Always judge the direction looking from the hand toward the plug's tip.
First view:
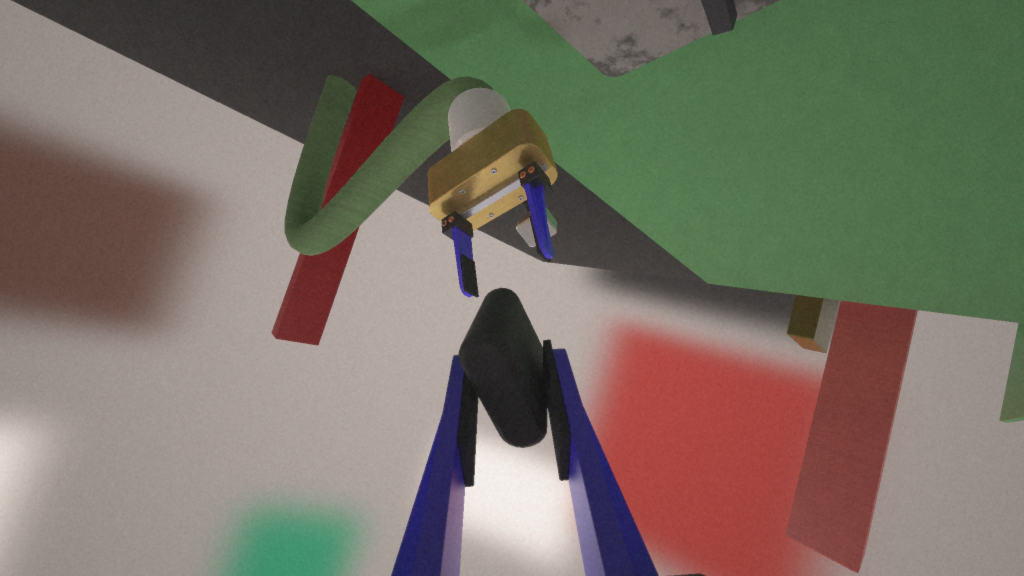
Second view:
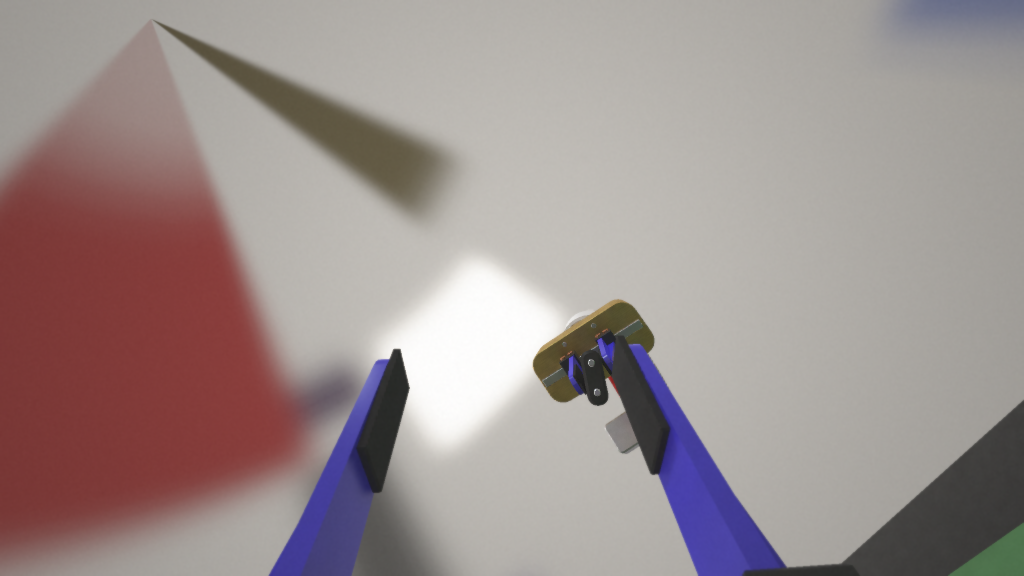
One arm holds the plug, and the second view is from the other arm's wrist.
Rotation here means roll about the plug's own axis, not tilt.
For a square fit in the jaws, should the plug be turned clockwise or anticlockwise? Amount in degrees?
22 degrees clockwise
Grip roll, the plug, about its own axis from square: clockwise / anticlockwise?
anticlockwise
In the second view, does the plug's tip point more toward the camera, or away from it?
toward
